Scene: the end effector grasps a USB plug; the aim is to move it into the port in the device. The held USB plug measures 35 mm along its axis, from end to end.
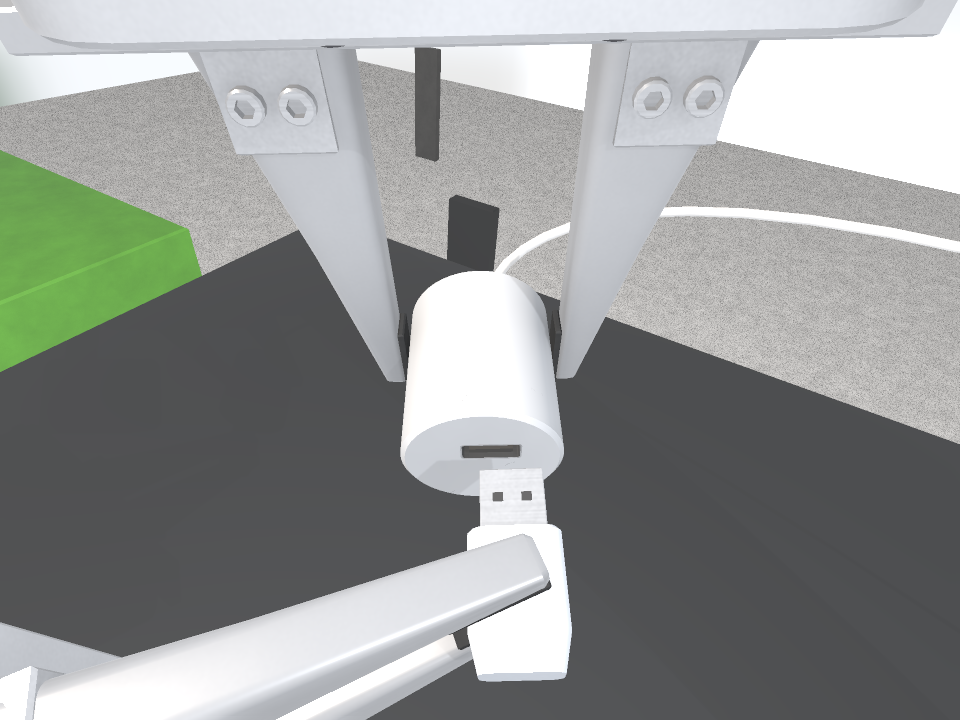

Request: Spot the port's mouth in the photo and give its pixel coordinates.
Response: (491,451)
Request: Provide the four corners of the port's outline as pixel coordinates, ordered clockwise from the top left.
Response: (461,445), (520,444), (519,457), (462,458)
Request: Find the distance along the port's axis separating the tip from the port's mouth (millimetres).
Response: 9.7
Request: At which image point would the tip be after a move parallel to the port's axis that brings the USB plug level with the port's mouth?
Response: (508,431)
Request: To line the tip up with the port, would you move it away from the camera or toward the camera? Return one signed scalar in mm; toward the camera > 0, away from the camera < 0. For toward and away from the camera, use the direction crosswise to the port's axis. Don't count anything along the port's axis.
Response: -7.8
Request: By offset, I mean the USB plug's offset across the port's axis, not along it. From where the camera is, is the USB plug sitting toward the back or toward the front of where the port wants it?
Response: front
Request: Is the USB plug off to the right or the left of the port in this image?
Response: The right
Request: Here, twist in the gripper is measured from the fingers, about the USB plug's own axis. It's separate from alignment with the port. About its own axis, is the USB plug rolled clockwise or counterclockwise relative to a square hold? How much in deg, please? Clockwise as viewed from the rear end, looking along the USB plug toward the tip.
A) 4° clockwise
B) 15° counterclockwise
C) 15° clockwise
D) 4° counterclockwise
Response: A
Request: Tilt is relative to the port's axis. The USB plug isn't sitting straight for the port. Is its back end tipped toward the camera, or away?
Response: Away
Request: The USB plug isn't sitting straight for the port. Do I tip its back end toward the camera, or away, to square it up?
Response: Toward
